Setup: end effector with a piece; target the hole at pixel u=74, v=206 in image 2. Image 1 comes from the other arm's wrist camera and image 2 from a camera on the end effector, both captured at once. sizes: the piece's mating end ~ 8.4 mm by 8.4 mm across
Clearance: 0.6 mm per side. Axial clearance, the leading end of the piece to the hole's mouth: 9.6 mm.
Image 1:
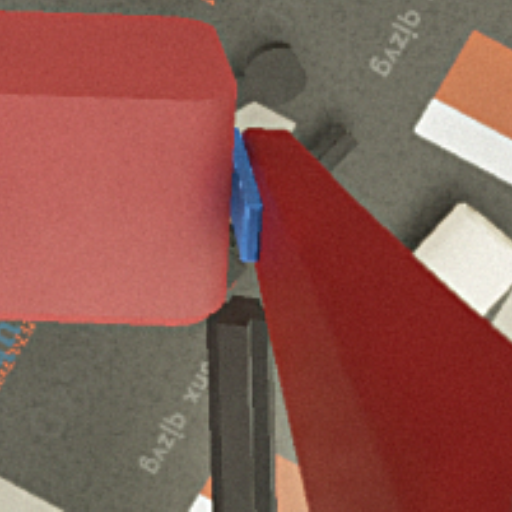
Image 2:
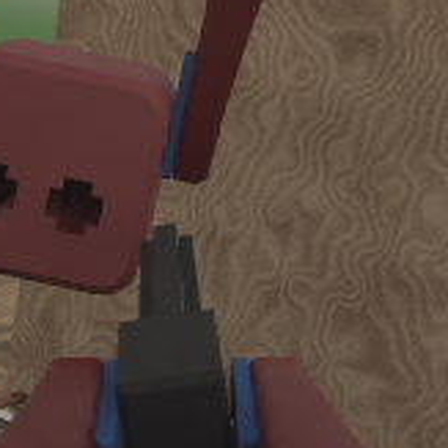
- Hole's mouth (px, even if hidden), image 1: x=115, y=244
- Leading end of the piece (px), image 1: x=239, y=310
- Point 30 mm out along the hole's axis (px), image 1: x=107, y=449
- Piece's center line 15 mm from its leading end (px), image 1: x=242, y=411
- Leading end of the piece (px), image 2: x=167, y=249
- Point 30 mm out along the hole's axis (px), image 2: x=47, y=247
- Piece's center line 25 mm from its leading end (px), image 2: x=169, y=291
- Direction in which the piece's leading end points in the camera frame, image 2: [-0.02, -0.17, 0.99]
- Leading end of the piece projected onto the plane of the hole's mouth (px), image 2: x=171, y=236
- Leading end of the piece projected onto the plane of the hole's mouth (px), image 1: x=242, y=244
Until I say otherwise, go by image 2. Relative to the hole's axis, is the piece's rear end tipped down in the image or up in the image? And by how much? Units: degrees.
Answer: 1° down
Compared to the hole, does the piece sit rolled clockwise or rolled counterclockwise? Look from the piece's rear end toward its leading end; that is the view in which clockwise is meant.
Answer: Counterclockwise
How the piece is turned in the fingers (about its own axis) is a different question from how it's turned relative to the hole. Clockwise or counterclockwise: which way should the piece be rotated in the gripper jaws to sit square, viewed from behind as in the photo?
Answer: Clockwise
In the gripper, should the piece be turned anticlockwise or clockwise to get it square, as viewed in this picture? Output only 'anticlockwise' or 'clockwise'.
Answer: clockwise
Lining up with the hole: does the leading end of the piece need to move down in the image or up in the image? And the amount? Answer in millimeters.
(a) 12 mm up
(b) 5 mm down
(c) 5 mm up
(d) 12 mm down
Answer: c
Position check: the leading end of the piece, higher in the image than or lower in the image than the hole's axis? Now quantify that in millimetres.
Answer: 5 mm lower
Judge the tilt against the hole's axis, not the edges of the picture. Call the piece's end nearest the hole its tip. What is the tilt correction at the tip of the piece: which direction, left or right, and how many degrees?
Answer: Right, 4°
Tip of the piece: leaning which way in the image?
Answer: Left
